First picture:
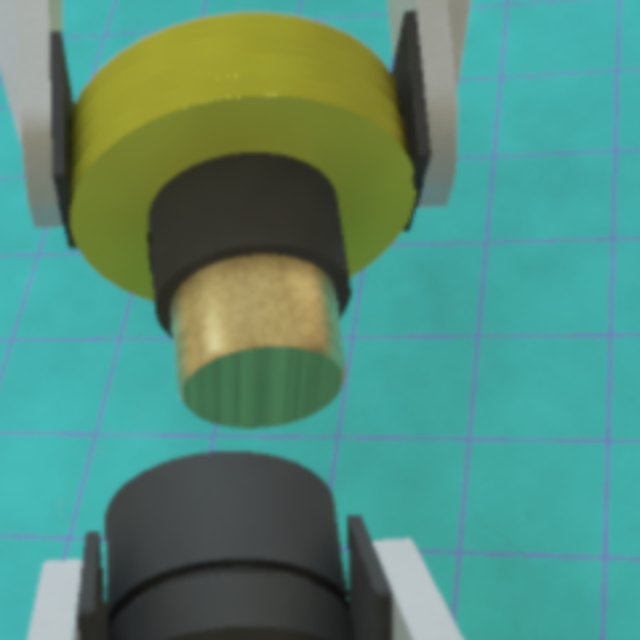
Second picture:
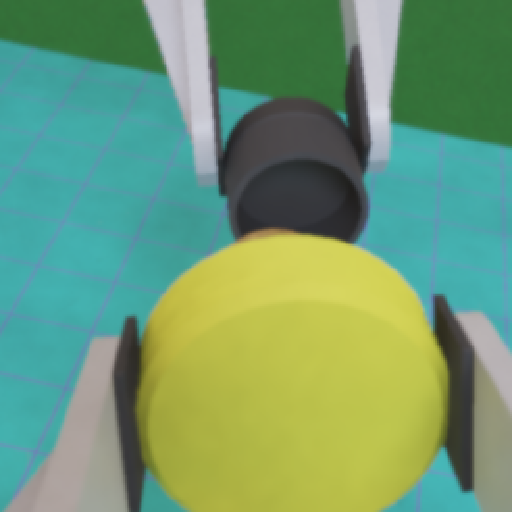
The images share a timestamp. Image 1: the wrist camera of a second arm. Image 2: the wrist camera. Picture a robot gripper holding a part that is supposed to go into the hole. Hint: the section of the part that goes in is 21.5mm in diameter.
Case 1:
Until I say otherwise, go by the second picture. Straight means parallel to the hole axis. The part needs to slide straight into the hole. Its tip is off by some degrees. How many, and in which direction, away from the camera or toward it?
7 degrees, away from the camera.

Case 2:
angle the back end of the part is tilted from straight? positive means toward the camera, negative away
+7°

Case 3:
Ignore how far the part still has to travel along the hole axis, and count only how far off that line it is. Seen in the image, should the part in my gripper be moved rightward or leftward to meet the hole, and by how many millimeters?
Rightward, 6.8 mm

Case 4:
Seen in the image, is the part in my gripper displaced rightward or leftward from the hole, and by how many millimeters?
Leftward, 6.8 mm

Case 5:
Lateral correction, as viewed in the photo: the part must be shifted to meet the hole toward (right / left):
Right
